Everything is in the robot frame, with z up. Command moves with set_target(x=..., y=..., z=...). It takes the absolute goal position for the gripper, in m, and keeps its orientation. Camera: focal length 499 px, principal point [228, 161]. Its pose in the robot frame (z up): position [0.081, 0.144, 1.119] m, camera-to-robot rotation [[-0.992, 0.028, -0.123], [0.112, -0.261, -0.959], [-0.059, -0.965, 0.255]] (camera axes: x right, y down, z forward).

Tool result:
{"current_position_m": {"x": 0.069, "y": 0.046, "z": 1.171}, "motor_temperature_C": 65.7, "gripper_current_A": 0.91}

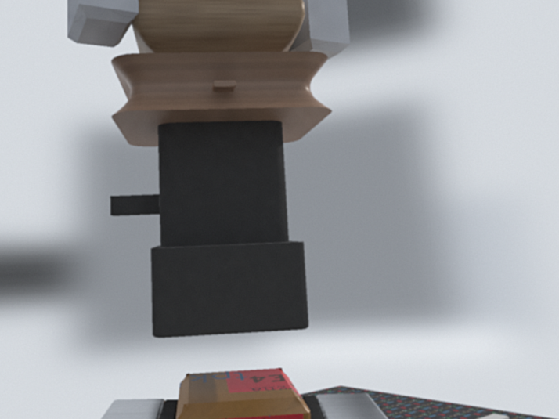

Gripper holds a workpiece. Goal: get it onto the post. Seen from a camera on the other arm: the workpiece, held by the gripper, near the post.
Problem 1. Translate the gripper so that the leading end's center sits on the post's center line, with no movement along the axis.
set_target(x=0.068, y=0.052, z=1.170)
